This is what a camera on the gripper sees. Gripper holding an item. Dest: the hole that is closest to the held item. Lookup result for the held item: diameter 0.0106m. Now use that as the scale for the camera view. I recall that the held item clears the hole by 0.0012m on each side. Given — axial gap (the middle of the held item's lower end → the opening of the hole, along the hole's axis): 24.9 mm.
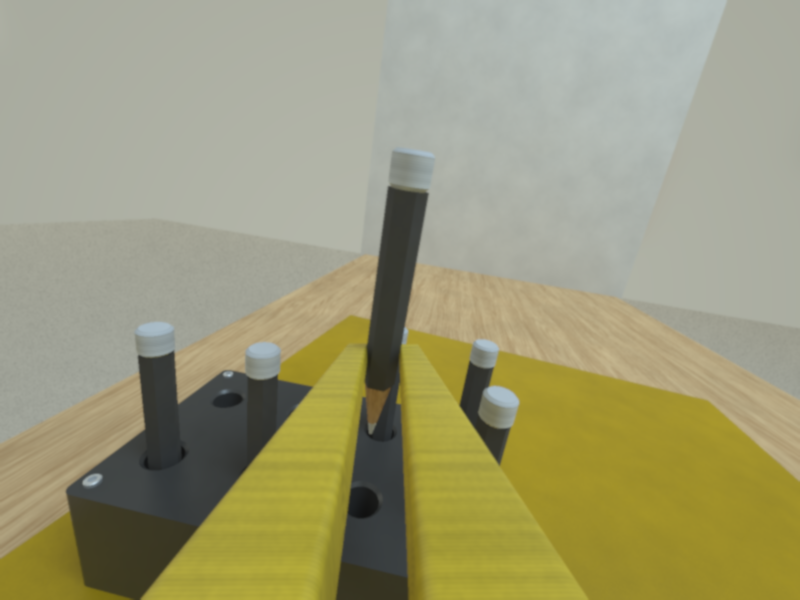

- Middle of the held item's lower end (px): (370, 432)
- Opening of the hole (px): (361, 498)
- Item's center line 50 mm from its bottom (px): (390, 303)
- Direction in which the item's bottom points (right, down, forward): [-0.15, 0.91, 0.39]
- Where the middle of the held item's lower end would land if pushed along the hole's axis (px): (362, 488)
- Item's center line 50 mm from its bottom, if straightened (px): (389, 296)
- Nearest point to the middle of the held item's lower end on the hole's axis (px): (369, 441)
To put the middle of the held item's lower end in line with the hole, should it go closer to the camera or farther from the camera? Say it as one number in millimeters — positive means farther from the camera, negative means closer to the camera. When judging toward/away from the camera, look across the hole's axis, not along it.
-4.5
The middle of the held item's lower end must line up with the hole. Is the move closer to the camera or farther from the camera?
Closer
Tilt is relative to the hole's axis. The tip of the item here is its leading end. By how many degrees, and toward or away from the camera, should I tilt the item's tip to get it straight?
6 degrees, toward the camera.
